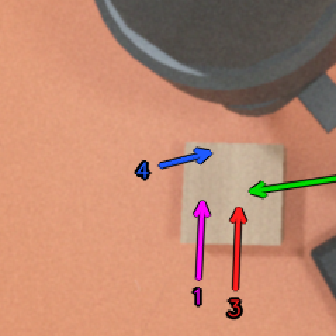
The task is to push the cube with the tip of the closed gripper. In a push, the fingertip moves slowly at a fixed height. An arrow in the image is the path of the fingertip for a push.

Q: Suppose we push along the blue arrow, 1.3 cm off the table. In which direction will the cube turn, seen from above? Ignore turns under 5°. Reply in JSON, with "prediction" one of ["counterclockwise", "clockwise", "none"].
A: {"prediction": "clockwise"}
